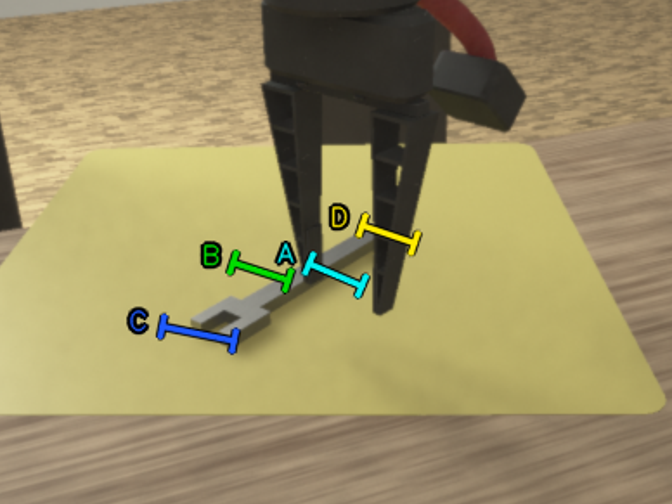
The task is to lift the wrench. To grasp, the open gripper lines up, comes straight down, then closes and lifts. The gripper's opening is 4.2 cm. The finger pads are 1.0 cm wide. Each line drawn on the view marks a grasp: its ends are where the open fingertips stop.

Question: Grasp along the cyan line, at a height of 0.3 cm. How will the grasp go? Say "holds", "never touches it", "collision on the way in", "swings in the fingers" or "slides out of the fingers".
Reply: holds
